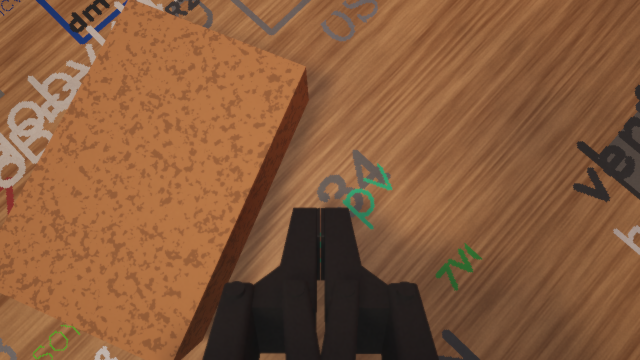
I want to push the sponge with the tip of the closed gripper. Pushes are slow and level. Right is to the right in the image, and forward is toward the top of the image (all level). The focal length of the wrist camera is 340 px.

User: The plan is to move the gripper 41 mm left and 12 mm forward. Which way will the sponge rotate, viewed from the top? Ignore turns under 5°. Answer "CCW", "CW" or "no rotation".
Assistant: no rotation
